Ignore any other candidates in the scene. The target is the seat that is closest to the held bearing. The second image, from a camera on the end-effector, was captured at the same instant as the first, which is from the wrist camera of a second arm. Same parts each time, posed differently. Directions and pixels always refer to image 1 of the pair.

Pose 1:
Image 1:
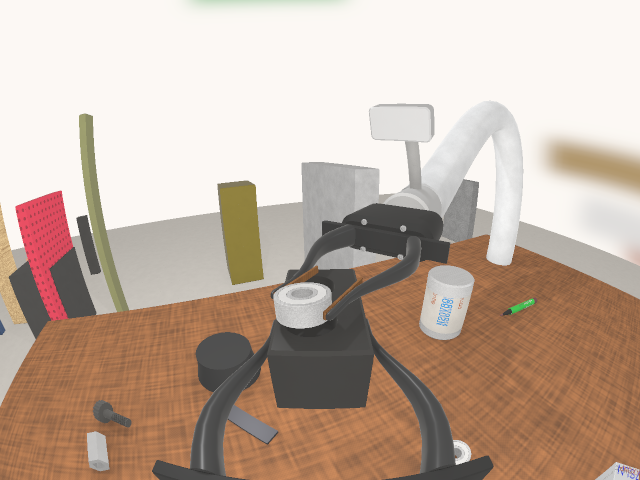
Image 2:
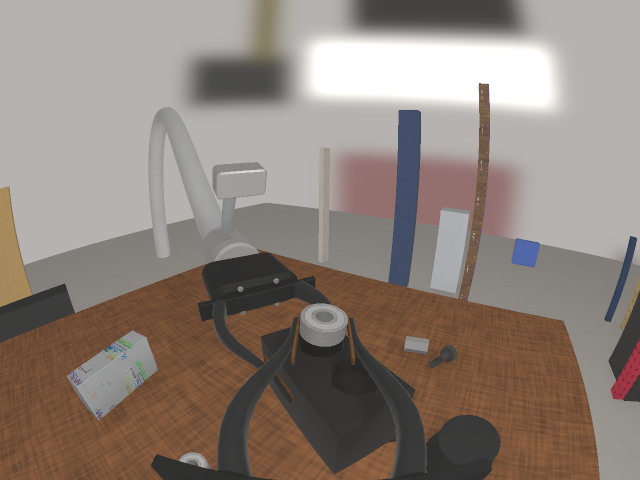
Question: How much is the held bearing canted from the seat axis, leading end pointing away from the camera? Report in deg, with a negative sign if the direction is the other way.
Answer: -7.1
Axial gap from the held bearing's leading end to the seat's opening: 5.8 mm

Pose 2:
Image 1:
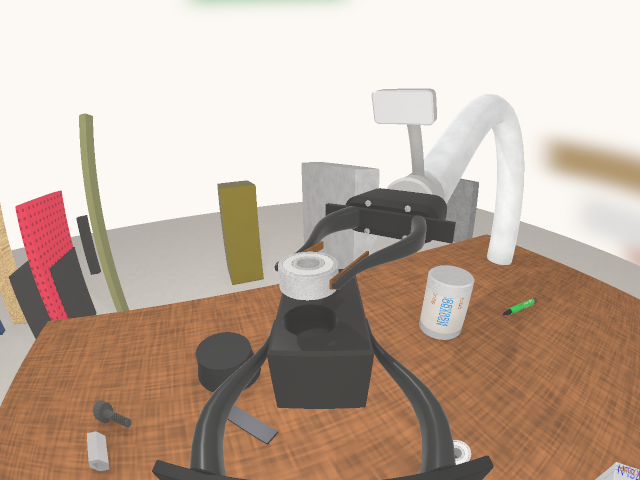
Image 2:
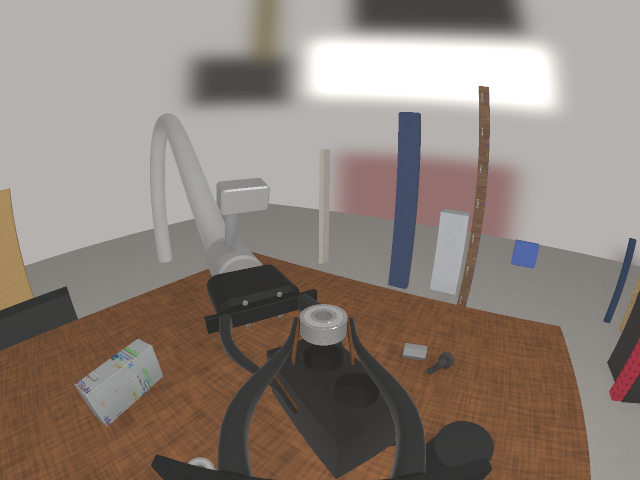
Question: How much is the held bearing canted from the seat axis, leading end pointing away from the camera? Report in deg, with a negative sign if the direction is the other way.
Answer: 0.0
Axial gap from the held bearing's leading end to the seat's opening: 21.5 mm

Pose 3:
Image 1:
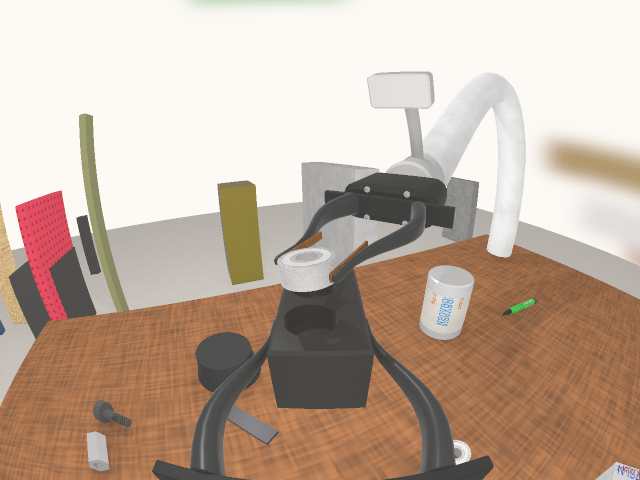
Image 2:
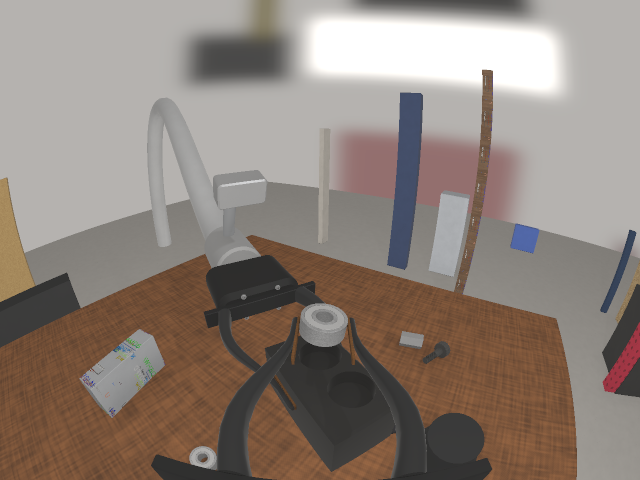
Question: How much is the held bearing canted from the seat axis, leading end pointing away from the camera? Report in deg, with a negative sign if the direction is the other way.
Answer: -4.4
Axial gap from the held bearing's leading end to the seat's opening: 23.5 mm
